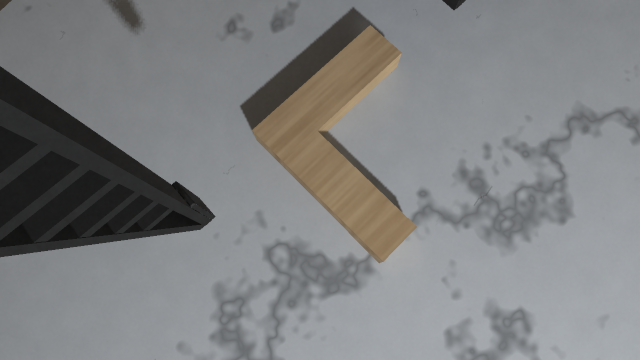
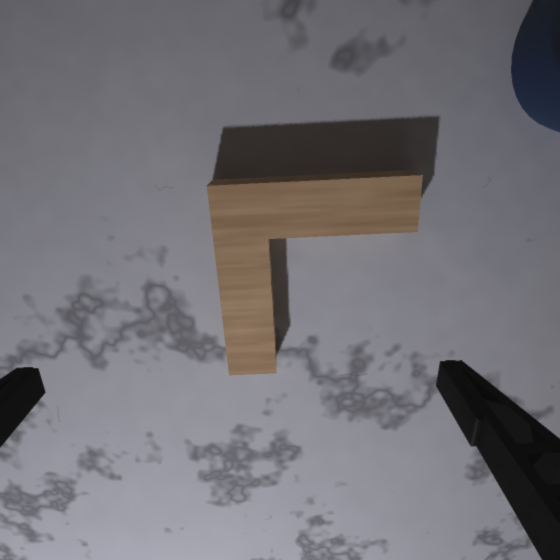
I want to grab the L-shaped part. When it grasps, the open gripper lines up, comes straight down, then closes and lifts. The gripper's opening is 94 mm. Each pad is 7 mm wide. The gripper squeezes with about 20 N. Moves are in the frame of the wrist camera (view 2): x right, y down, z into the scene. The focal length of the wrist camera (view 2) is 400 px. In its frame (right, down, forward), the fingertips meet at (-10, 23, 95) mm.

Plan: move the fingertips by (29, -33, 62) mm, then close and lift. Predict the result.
It's held firmly, and lifts cleanly.

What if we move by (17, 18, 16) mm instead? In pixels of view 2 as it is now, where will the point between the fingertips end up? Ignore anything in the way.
(307, 428)

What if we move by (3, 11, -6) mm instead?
(248, 430)

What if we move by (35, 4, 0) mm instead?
(388, 391)

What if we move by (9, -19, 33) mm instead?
(276, 292)

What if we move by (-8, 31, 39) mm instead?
(226, 439)

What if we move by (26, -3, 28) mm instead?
(332, 345)
